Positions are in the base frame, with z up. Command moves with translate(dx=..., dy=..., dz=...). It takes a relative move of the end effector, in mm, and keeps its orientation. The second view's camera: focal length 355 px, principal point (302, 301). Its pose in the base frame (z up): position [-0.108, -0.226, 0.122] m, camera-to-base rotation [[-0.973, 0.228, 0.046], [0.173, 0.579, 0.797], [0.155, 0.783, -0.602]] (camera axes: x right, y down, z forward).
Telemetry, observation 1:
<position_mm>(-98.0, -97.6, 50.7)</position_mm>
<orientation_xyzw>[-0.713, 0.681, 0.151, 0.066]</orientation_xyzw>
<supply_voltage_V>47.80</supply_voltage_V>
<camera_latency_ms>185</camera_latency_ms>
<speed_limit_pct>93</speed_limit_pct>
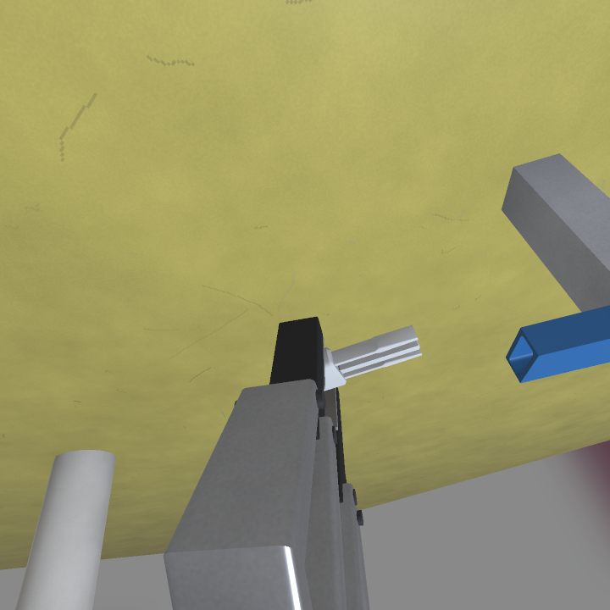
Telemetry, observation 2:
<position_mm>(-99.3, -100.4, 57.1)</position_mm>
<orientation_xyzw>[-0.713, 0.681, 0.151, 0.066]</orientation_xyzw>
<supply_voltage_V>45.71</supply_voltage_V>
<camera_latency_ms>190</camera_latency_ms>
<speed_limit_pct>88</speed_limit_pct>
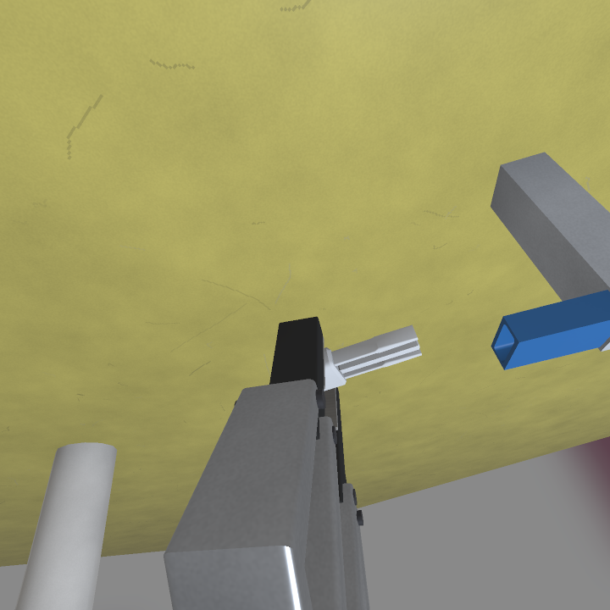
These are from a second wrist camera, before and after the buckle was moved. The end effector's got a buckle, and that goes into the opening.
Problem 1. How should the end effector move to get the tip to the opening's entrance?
translate(dx=-25.6, dy=-1.6, dz=9.2)

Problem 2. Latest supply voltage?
45.71 V

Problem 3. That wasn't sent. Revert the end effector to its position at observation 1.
translate(dx=1.3, dy=2.8, dz=-6.4)
